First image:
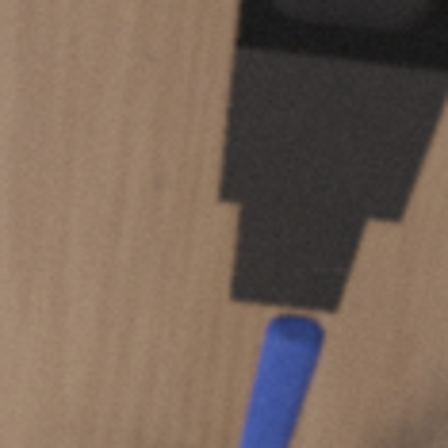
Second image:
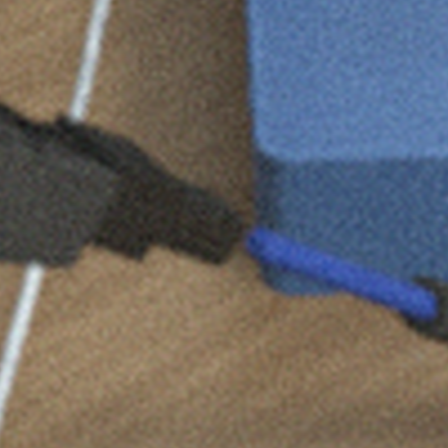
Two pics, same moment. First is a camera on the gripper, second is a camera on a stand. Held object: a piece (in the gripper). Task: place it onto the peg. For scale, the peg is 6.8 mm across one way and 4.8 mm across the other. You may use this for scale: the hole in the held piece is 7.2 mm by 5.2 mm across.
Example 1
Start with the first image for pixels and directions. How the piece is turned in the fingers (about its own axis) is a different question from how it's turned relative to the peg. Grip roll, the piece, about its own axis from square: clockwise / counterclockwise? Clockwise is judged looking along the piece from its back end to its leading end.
Clockwise
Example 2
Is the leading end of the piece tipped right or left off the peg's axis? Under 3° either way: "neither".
neither
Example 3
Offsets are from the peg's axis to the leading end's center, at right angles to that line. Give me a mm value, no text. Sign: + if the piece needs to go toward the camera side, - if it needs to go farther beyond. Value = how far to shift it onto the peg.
-1
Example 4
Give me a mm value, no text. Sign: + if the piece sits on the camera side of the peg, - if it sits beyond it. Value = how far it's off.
1
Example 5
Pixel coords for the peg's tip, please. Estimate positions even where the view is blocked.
(296, 330)
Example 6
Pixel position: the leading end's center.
(288, 264)
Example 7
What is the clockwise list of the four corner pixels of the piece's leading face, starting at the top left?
(237, 213), (348, 226), (338, 316), (227, 303)
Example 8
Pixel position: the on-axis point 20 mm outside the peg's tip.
(322, 236)
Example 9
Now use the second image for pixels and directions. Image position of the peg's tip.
(256, 244)
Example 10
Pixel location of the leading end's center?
(215, 229)
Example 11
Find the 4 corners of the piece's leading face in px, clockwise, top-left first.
(209, 188), (252, 224), (221, 270), (179, 233)
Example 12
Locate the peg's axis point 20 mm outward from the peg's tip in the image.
(186, 219)
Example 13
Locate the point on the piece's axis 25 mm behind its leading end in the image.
(123, 196)
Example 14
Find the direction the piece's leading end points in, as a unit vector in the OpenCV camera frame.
[0.50, 0.22, 0.83]
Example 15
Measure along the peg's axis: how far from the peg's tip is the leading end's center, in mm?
16 mm
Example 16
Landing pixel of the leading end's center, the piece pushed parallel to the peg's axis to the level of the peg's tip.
(269, 248)
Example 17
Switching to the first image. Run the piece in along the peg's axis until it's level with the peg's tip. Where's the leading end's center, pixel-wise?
(271, 335)
